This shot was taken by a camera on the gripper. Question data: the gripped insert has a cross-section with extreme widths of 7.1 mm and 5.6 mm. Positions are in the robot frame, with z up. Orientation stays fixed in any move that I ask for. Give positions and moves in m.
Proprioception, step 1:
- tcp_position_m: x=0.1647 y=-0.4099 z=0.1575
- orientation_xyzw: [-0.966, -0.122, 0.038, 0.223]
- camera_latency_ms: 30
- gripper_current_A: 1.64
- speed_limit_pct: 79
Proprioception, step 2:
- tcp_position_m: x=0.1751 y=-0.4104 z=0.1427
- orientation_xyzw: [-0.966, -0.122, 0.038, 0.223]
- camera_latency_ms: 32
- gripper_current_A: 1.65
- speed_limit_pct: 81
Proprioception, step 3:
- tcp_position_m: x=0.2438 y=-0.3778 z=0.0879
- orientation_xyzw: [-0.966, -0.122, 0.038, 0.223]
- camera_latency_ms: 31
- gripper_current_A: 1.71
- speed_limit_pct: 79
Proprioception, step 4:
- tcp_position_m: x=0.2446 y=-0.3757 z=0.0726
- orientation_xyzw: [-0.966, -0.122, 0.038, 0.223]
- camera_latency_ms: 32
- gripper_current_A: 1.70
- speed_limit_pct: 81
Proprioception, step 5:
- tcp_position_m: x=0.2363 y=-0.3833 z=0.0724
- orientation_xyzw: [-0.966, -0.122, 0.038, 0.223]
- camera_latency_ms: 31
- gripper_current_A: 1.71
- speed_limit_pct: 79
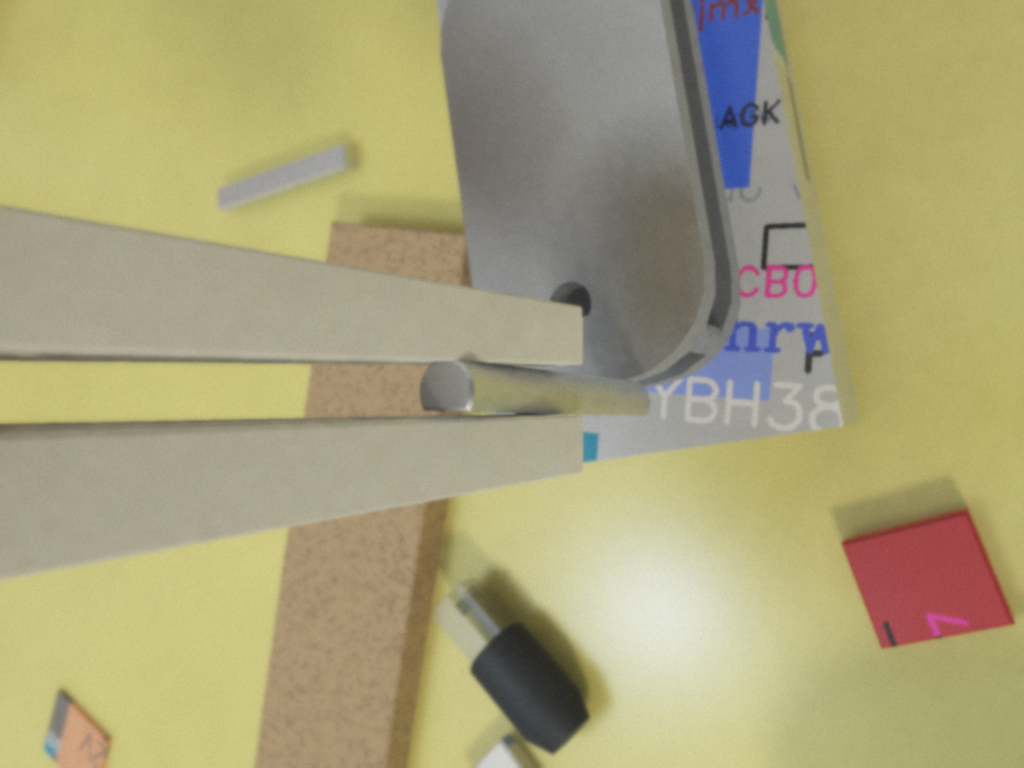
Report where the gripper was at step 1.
x=0.1647 y=-0.4099 z=0.1575
